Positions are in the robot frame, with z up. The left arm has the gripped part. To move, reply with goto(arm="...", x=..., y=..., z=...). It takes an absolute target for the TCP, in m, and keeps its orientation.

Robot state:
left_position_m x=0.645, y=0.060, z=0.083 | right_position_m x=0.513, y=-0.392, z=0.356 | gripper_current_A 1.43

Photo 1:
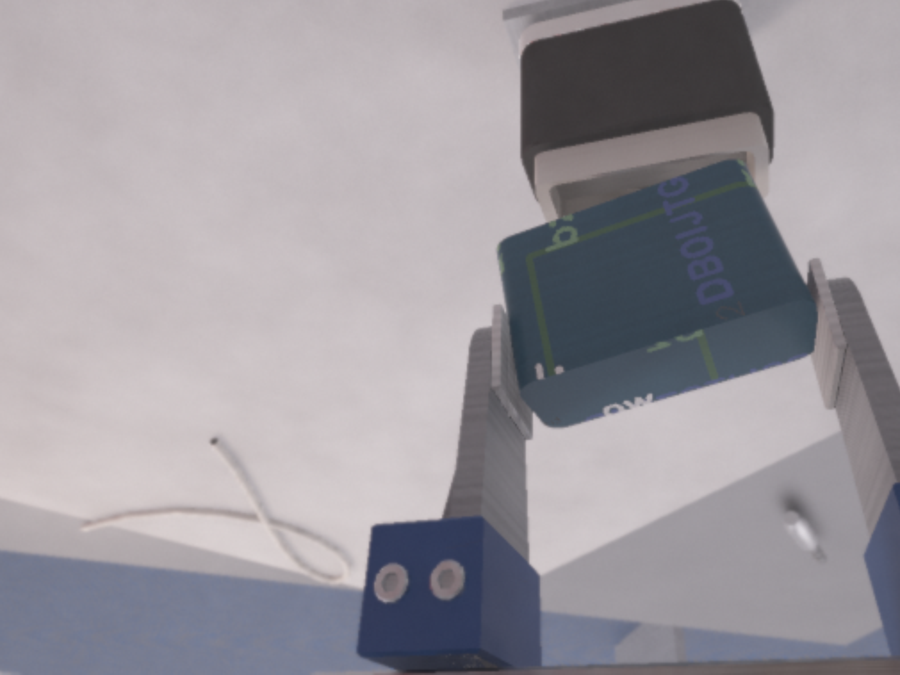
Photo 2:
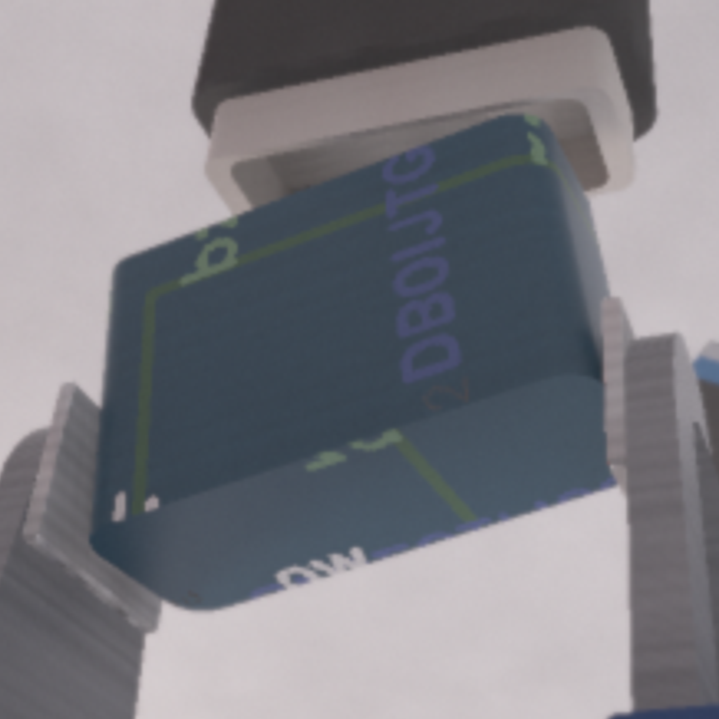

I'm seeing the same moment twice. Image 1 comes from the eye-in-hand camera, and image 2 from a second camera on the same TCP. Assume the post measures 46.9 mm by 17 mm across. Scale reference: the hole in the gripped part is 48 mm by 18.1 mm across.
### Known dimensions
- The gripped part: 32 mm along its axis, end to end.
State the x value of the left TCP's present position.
0.645
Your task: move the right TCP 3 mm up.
goto(arm="right", x=0.513, y=-0.392, z=0.359)
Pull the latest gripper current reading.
1.43 A
